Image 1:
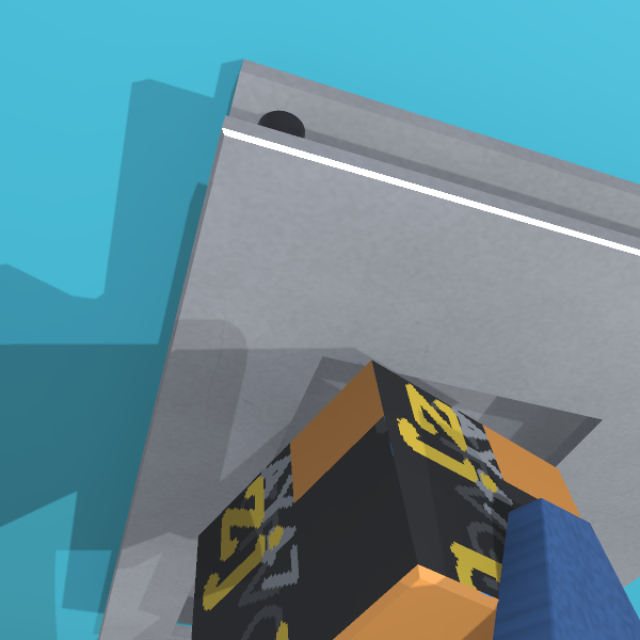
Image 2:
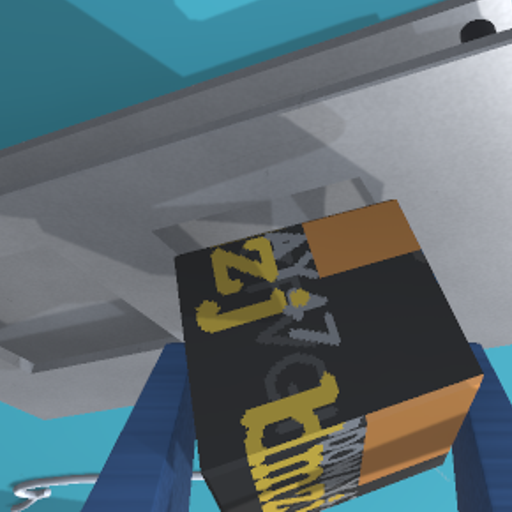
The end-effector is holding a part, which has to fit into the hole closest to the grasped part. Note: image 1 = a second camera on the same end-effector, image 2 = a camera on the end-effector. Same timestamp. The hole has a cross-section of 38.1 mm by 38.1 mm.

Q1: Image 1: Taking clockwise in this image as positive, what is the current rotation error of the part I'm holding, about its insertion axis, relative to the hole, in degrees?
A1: +23°

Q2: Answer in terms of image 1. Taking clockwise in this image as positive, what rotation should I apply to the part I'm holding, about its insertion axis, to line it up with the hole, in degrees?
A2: -23°

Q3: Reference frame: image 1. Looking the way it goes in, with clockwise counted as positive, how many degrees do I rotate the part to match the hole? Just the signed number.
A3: -23

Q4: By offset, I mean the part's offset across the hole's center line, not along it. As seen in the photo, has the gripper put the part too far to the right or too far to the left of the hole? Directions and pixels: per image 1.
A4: It has put it too far to the left.

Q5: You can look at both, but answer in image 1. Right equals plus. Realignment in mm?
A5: 4.3 mm

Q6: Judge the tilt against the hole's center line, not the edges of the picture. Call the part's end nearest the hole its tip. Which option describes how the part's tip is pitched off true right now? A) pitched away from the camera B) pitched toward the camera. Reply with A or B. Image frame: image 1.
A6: A

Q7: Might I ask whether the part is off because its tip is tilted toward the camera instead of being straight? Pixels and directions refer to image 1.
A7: No

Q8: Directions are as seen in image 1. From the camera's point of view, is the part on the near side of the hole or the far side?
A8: The near side.

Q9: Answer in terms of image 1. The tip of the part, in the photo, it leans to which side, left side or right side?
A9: left

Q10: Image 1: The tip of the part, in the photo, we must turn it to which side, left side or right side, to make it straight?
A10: right

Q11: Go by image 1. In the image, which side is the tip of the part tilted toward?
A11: Left
